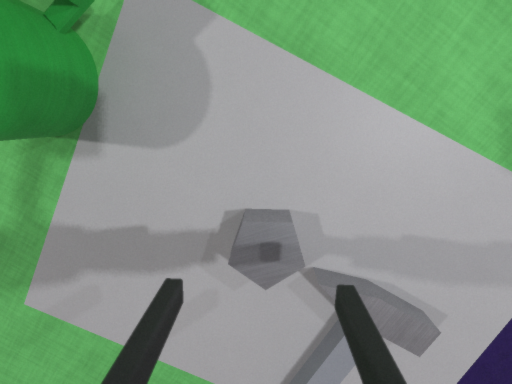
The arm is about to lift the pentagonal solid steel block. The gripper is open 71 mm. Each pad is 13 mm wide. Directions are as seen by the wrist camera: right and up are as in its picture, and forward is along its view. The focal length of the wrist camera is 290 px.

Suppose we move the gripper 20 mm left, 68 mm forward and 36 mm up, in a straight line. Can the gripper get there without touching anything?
No.
